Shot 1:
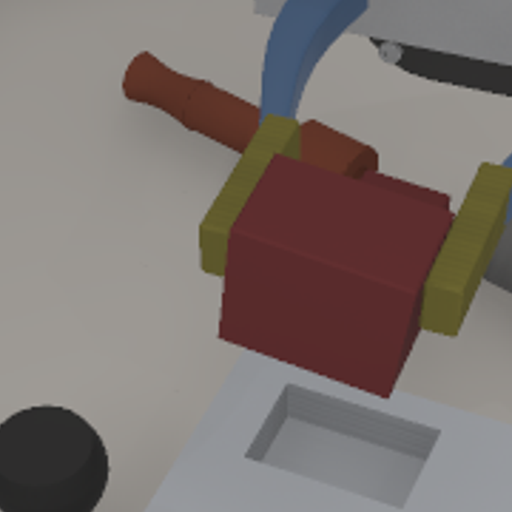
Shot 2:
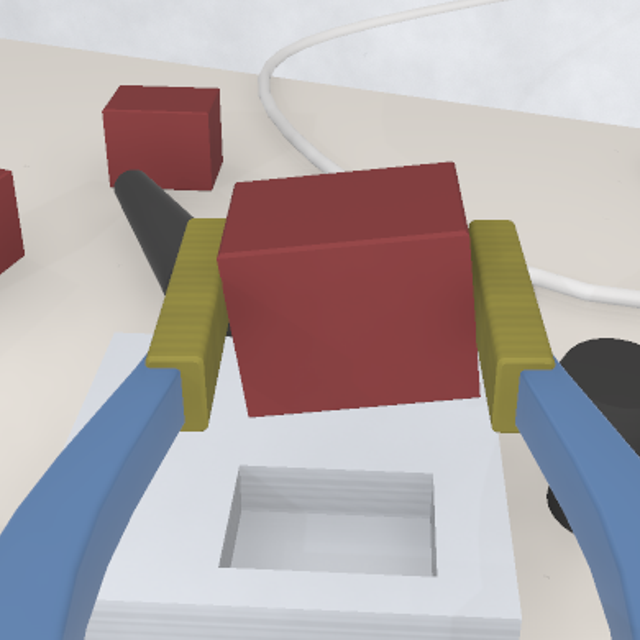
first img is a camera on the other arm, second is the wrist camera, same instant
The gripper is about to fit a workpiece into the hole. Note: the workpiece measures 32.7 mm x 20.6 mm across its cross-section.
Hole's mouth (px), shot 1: [342, 443]
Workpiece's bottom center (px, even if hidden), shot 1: [321, 331]
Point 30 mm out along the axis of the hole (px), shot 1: [347, 336]
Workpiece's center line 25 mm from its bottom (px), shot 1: [341, 230]
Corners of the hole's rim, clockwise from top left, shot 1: [287, 382], [441, 430], [402, 509], [243, 456]
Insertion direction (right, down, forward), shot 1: [0.07, 0.56, 0.82]
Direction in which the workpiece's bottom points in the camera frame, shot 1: [-0.04, 0.52, 0.85]
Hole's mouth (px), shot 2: [332, 517]
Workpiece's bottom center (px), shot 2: [363, 363]
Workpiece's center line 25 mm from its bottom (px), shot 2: [344, 219]
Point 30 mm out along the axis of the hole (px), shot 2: [333, 370]
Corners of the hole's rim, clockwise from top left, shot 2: [239, 465], [433, 473], [437, 577], [218, 567]
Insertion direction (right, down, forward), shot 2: [-0.02, 0.90, 0.43]
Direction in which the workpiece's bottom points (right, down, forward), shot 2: [0.11, 0.90, 0.43]
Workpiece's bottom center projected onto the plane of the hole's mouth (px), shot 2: [360, 513]
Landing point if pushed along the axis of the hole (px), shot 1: [319, 440]
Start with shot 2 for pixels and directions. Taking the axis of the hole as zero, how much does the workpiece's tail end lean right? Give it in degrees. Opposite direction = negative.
-7.1
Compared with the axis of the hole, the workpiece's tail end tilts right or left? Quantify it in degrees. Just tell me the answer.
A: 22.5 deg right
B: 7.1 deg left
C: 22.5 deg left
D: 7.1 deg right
B
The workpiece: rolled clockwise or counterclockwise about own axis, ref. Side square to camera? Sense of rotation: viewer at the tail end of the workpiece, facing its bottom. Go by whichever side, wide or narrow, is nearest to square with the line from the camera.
Clockwise
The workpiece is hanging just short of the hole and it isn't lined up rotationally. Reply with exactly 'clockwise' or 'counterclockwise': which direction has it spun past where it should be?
counterclockwise
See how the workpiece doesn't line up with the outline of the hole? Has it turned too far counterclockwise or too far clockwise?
counterclockwise
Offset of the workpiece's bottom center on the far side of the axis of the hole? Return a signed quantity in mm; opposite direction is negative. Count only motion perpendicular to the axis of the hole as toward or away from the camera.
0.9
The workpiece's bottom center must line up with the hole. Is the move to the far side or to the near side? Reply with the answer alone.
Near side
